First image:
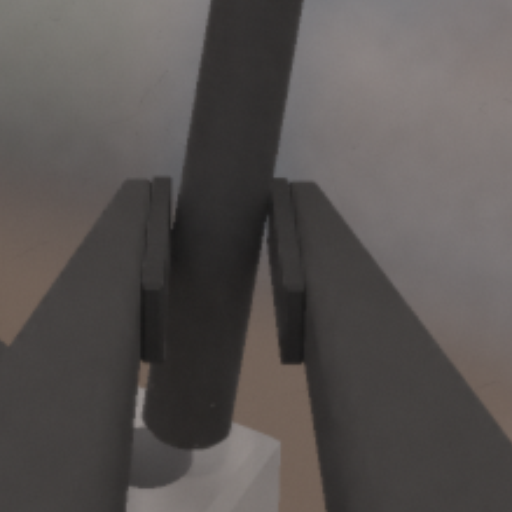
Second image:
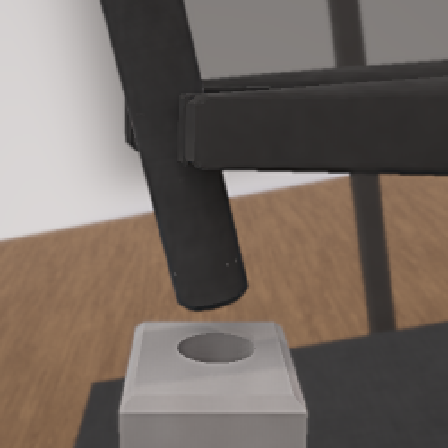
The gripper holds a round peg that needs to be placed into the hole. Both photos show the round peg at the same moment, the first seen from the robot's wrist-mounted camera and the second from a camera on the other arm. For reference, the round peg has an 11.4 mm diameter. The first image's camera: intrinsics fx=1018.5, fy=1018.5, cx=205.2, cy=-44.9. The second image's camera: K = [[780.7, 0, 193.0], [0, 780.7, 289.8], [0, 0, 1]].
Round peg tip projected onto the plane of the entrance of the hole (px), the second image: (214, 334)
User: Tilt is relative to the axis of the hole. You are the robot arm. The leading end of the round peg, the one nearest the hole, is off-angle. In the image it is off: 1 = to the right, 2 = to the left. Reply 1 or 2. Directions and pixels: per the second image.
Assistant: 1
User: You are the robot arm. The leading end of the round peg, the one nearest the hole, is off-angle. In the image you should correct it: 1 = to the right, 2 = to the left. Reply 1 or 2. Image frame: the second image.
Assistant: 2
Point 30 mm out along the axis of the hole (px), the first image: (148, 244)
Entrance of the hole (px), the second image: (216, 347)
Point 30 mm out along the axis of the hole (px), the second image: (218, 145)
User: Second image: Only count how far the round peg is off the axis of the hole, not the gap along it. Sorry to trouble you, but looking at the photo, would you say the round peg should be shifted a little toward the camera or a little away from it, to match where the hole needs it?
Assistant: toward
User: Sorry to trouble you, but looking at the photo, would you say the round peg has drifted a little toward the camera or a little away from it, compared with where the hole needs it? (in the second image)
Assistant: away
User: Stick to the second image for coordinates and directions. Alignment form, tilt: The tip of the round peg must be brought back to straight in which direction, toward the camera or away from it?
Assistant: The tip must be brought back 2° away from the camera.
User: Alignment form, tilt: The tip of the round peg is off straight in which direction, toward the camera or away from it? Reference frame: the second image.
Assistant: The tip is off straight by 2° toward the camera.
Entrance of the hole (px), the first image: (148, 456)
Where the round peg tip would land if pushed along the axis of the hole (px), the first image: (184, 469)
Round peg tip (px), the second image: (214, 300)
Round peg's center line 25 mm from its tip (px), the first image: (217, 237)
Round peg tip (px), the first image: (184, 431)
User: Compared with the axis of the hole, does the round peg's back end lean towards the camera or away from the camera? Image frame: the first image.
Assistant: Away
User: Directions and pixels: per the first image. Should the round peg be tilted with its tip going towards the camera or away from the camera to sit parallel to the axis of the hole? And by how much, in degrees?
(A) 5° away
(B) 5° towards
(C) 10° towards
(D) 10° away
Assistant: D
